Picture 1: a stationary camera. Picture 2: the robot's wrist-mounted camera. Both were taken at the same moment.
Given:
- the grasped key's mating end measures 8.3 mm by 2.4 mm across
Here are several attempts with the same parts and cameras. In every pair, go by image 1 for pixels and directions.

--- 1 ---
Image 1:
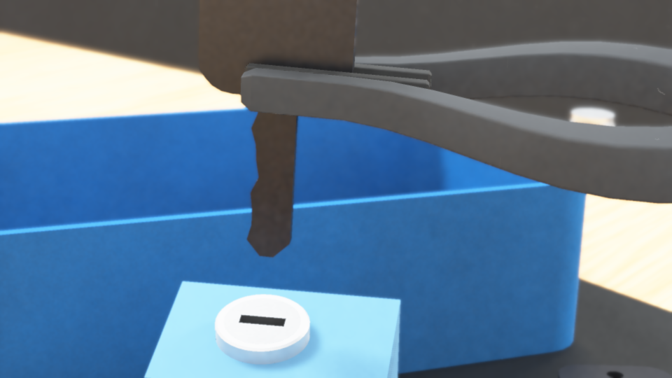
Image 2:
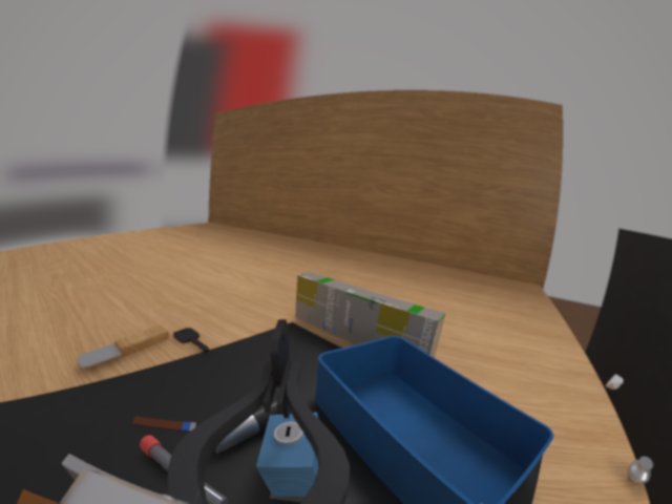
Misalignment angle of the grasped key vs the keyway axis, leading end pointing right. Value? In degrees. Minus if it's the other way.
-3.5
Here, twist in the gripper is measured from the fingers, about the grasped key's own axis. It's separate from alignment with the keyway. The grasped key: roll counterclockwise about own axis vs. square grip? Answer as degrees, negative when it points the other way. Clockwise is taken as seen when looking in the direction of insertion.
0.0
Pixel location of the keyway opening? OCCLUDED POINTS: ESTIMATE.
[262, 320]

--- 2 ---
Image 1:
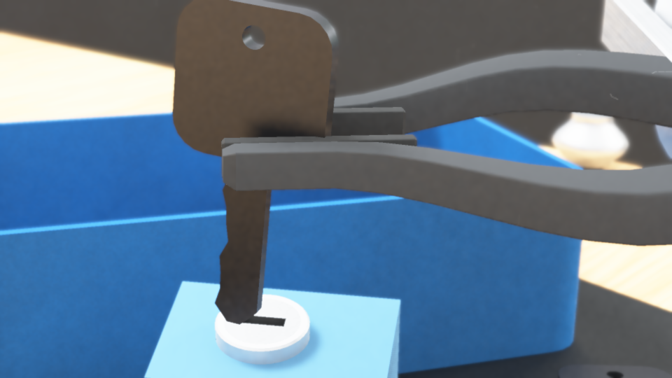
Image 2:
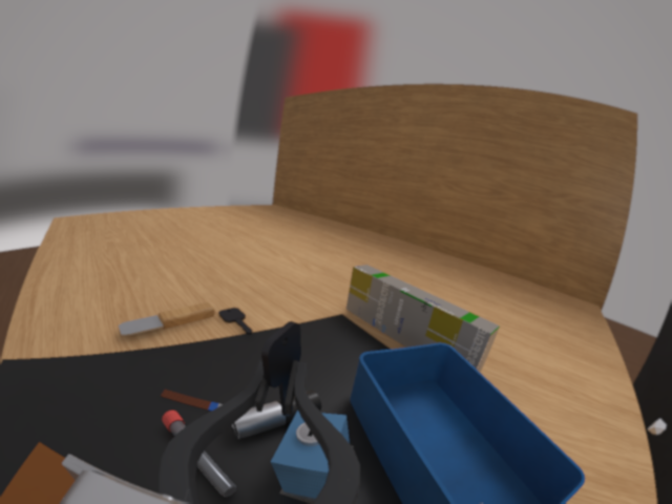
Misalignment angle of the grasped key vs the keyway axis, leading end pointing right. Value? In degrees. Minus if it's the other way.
-5.5
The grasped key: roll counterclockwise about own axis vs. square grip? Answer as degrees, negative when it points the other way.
-24.9
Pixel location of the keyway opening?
[262, 320]

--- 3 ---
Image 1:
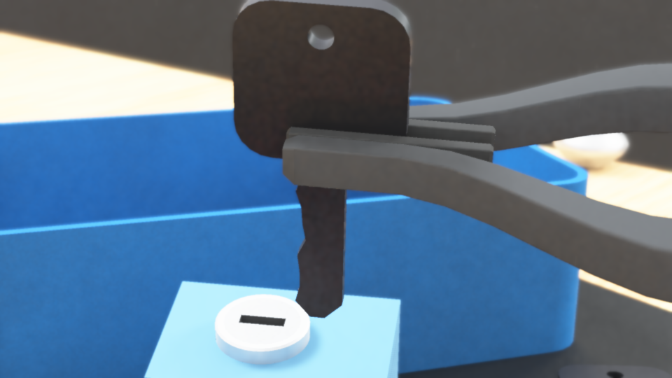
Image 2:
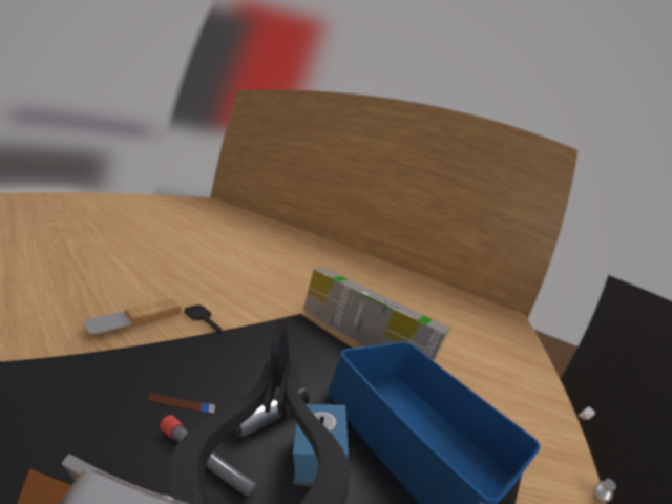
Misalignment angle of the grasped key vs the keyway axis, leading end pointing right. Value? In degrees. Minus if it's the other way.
-0.6
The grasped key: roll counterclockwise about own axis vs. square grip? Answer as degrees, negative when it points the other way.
0.0
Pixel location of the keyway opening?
[262, 320]

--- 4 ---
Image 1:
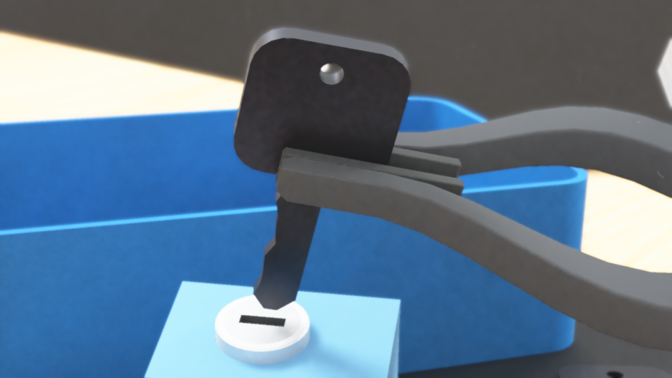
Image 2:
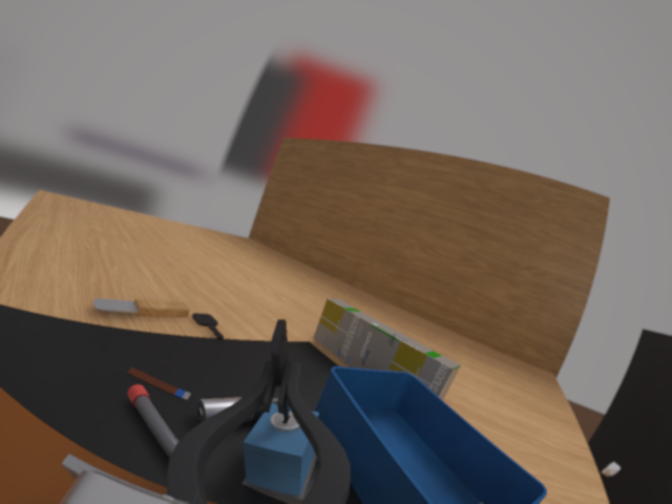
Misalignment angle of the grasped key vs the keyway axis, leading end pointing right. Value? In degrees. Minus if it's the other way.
-12.0
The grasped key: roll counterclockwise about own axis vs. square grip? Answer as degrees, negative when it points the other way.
1.5
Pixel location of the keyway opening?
[262, 320]
